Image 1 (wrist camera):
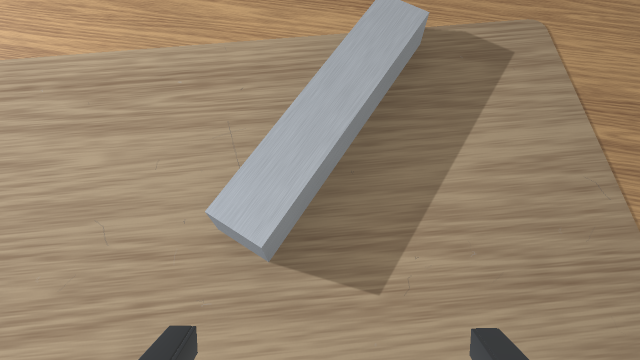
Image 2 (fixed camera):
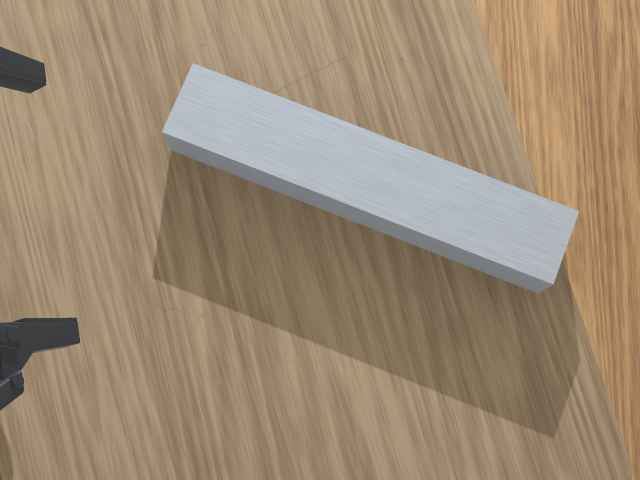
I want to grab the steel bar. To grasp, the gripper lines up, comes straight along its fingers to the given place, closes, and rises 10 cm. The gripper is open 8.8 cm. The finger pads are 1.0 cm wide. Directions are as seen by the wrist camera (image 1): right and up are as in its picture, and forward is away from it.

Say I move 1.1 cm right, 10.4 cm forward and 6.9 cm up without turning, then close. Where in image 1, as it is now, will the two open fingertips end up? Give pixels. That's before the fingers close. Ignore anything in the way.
(271, 149) and (422, 150)

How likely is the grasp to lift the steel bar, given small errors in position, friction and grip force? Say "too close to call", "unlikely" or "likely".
unlikely
